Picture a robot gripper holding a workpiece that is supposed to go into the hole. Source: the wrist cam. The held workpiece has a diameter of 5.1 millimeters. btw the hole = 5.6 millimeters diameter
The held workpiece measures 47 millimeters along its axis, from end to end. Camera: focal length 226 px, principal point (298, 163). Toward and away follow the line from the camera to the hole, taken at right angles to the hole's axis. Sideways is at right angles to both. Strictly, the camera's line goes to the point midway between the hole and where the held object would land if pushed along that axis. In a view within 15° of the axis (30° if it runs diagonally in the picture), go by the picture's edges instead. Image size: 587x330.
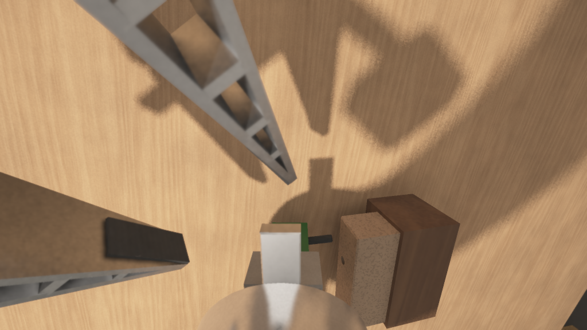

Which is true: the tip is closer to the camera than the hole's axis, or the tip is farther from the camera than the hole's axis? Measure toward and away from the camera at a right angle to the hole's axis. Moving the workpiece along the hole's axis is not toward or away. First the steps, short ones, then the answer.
Tip at (332, 238), hole at (342, 260)
Gap along the axis ≈ 7.7 mm
Pushed straight in, it lands at (343, 236)
Its miss has a component of 5.2 px closer to the camera
Scale that way ≈ 0.52 px/mm
Offset = 5.2 / 0.52 = 10.0 mm
Final answer: Closer
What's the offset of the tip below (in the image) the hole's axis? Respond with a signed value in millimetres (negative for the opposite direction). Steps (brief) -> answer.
Tip at (332, 238), hole at (342, 260)
Gap along the axis ≈ 7.7 mm
Pushed straight in, it lands at (343, 236)
Its miss has a component of 23.6 px up in the image
Scale that way ≈ 1.59 px/mm
Offset = 23.6 / 1.59 = 14.8 mm
Final answer: -14.8
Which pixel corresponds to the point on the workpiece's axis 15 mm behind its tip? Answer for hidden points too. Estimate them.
(309, 240)
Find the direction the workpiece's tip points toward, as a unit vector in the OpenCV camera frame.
[0.99, -0.14, -0.07]
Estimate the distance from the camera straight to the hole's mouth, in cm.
17.1 cm
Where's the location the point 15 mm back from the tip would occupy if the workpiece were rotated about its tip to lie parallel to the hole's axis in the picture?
(310, 241)
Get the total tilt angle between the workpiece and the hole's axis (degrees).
17 deg
